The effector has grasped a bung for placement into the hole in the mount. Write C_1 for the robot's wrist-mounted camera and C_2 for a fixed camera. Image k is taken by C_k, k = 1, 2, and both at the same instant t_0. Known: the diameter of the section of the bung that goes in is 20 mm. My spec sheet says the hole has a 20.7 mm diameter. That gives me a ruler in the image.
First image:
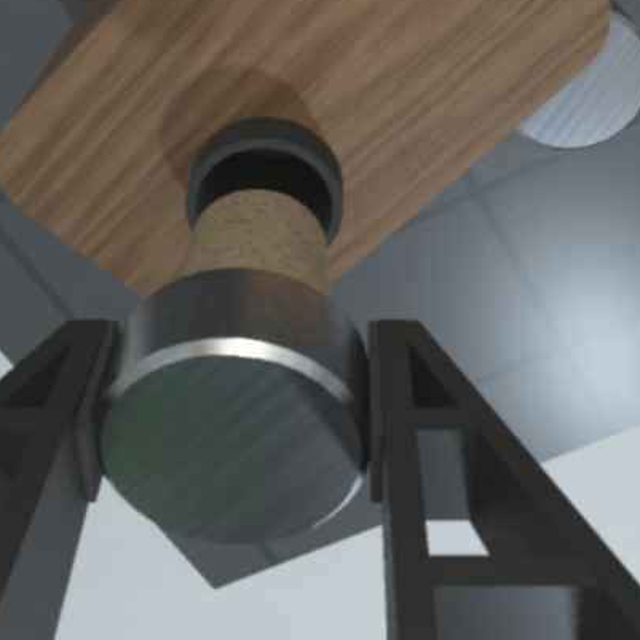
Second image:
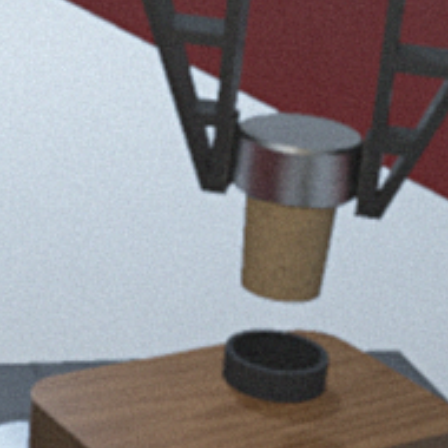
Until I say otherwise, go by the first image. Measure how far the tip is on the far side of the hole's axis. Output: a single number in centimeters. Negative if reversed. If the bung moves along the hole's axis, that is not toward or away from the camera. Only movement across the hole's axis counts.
-0.45
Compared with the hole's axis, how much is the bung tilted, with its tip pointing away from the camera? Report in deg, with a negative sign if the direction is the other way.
-1
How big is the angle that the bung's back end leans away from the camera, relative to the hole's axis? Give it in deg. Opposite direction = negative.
1
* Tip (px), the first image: (258, 247)
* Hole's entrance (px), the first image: (264, 208)
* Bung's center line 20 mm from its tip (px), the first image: (246, 345)
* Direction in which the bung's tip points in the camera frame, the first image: [0.00, -0.48, 0.87]
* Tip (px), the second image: (280, 287)
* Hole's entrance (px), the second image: (276, 350)
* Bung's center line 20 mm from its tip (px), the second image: (290, 203)
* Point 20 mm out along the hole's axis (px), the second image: (286, 270)
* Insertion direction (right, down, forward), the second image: [-0.05, 0.96, 0.28]
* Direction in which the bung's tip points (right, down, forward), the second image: [-0.07, 0.96, 0.26]
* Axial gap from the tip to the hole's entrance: 1.76 cm
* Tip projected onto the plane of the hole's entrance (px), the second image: (272, 358)
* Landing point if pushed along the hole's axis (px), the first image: (266, 182)
